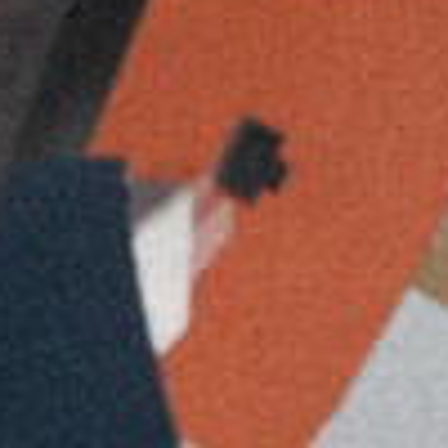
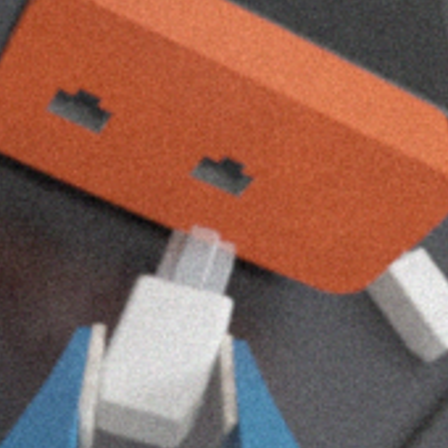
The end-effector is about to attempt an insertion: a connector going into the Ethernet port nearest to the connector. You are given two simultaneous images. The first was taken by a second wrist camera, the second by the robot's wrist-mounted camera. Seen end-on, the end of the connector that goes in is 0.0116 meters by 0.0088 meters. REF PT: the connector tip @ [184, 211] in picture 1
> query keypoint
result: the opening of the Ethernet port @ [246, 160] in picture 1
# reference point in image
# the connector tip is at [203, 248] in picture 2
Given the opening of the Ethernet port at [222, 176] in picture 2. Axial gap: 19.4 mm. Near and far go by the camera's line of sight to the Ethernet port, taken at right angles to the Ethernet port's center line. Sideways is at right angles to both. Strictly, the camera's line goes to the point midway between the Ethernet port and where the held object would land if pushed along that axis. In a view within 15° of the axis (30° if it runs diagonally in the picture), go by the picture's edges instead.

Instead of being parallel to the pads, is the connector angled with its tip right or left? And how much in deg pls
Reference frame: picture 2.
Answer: Right, 13°

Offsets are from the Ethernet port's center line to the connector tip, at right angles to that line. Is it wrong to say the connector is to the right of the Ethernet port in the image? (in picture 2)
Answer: Yes

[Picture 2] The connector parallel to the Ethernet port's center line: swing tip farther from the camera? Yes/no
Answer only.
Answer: No

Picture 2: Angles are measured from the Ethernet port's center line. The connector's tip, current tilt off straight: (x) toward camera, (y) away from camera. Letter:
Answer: y

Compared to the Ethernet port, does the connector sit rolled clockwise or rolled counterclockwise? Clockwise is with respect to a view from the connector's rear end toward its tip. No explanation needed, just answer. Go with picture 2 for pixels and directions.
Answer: Counterclockwise

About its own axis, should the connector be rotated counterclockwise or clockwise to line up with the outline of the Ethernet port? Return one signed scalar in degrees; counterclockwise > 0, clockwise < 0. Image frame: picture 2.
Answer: -23

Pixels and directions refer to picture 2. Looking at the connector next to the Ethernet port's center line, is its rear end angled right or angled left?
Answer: Left

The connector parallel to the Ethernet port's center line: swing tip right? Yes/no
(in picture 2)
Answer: No
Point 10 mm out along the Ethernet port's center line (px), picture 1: [216, 193]
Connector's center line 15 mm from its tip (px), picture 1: [138, 250]
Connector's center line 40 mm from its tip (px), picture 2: [140, 417]
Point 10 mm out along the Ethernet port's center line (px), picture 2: [218, 212]
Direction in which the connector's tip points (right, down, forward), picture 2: [0.30, -0.51, 0.81]
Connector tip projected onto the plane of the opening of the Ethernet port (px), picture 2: [212, 176]
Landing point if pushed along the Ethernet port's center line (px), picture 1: [244, 146]
